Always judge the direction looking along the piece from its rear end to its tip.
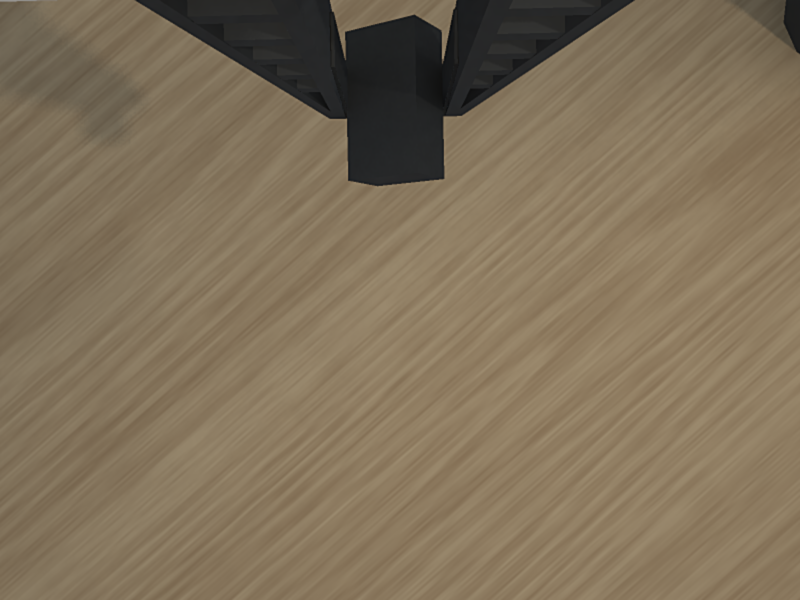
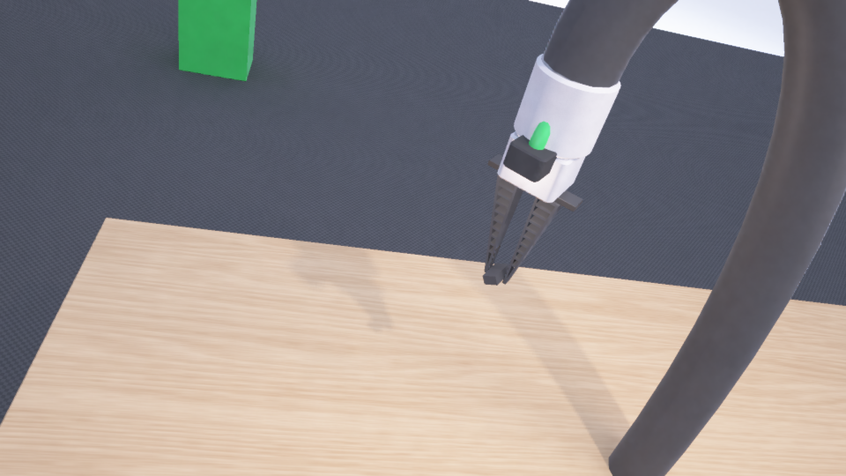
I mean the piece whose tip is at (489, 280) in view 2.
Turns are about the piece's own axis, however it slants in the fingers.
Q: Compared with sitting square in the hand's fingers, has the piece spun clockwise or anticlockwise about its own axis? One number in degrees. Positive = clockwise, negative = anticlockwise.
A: +32

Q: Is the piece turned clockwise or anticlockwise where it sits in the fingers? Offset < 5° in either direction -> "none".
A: clockwise
